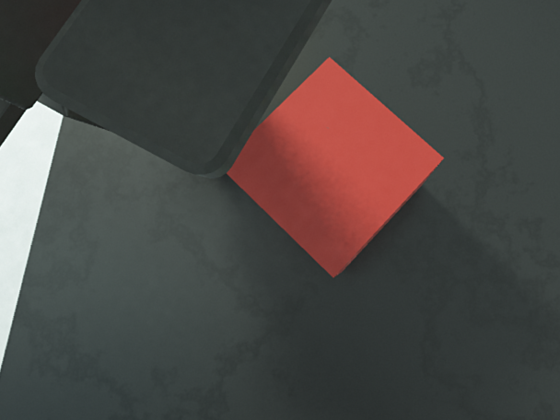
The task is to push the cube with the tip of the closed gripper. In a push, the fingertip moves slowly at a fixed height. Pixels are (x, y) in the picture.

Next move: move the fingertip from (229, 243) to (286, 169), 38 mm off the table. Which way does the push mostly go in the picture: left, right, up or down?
up

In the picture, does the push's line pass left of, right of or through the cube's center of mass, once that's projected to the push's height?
Left of it

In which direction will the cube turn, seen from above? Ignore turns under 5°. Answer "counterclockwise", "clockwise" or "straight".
clockwise
